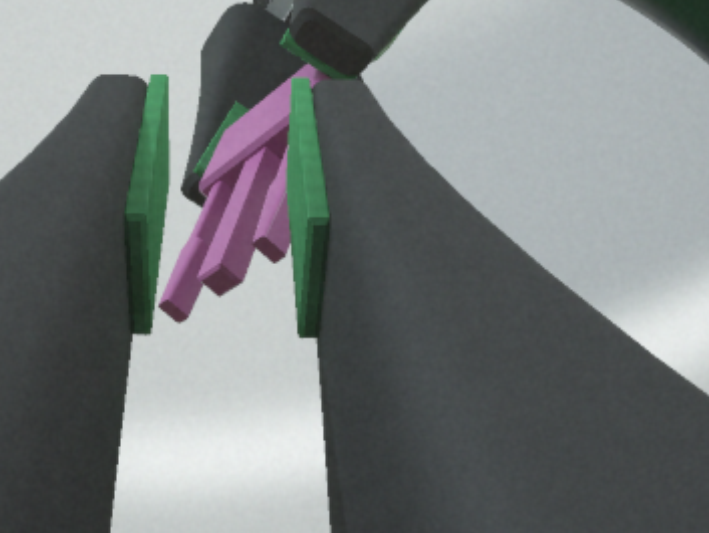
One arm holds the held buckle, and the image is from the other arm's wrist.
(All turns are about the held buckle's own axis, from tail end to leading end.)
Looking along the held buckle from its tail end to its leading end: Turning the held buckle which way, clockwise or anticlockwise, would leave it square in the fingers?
Clockwise
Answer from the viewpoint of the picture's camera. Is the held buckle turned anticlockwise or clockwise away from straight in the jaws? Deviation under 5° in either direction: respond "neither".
Clockwise
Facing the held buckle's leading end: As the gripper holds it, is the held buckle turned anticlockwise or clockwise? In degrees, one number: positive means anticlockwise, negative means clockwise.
-14
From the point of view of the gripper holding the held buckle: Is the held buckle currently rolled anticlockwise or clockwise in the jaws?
Anticlockwise
